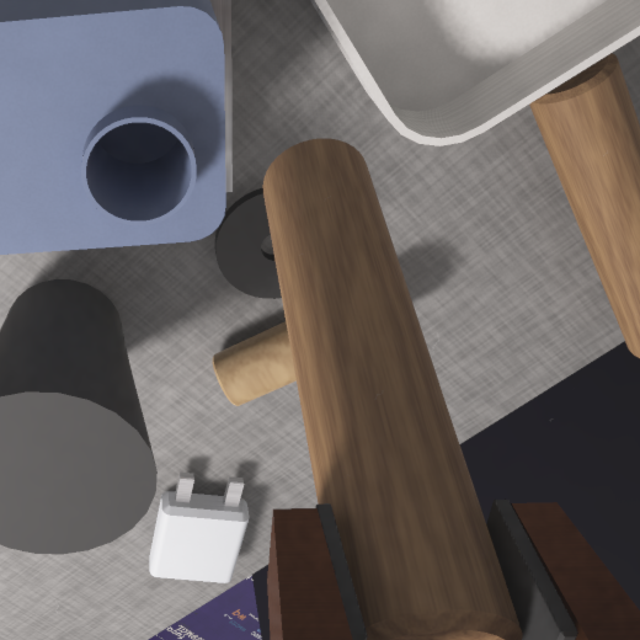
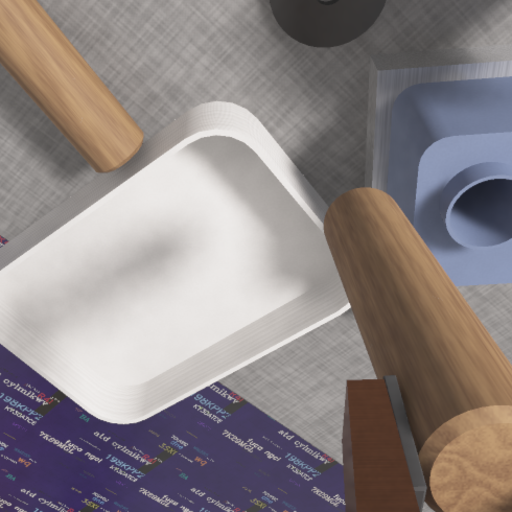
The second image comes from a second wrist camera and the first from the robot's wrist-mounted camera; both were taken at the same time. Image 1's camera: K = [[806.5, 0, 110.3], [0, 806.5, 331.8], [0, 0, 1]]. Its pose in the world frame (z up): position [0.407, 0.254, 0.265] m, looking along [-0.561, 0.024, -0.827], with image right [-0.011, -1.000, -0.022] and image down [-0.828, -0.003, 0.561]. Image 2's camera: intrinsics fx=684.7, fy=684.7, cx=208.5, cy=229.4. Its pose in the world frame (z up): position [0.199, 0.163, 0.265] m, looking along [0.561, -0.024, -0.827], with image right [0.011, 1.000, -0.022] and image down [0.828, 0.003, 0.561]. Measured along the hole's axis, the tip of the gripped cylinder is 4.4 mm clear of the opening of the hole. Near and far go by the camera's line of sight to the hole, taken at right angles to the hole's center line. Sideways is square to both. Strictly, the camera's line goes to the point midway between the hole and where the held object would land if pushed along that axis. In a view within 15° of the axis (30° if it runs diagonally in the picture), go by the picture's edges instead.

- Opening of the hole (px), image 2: (491, 213)
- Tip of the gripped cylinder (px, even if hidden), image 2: (361, 222)
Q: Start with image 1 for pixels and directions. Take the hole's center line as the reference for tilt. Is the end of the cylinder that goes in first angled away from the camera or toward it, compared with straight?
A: toward
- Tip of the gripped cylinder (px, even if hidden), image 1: (313, 177)
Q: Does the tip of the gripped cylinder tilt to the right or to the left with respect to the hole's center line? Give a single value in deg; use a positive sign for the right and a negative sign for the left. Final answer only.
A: +4
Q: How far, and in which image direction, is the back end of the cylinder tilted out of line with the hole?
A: 4° to the left
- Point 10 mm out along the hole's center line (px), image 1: (139, 189)
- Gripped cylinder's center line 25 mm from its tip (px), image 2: (377, 252)
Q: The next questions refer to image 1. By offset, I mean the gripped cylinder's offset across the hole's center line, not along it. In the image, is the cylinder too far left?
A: No
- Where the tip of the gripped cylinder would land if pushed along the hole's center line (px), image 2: (359, 215)
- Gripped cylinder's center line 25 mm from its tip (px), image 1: (330, 242)
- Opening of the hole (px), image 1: (138, 173)
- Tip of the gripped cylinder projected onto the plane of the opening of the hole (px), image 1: (310, 170)
